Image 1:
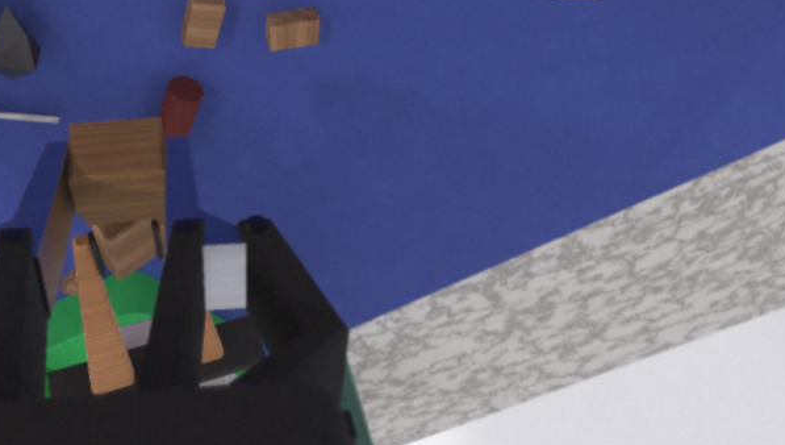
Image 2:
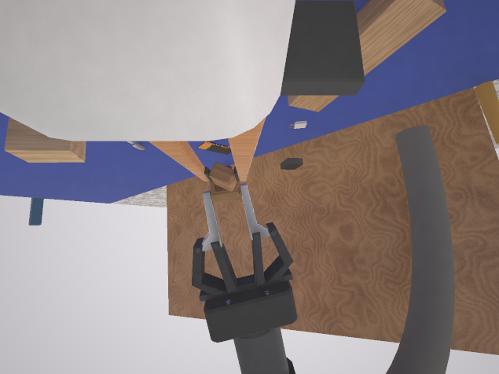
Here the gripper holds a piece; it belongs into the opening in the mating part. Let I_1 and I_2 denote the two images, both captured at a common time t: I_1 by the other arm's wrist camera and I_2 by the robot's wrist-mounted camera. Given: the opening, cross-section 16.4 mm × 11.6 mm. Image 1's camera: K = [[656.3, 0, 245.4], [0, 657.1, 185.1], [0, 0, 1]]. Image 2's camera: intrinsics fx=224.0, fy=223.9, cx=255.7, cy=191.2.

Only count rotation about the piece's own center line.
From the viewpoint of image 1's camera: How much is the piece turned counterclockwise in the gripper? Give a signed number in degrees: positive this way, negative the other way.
24

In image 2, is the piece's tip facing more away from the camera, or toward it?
Away

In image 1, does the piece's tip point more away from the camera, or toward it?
Toward

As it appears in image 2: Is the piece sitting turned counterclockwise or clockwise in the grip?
Clockwise

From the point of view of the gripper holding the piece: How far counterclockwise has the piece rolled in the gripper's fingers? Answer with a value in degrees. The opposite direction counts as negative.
-24
